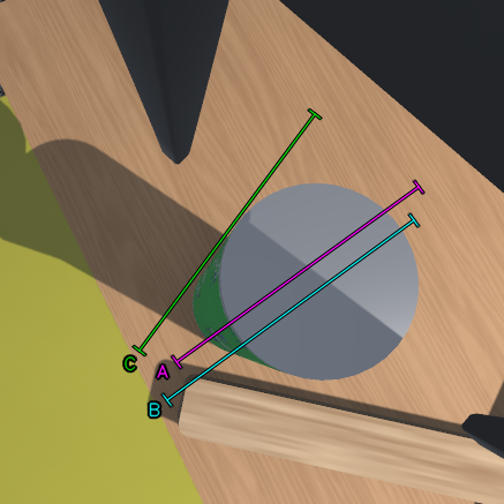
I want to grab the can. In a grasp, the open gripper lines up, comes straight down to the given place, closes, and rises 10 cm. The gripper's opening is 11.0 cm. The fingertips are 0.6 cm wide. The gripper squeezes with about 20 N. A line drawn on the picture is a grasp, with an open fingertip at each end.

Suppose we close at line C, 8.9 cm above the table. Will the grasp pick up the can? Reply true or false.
false
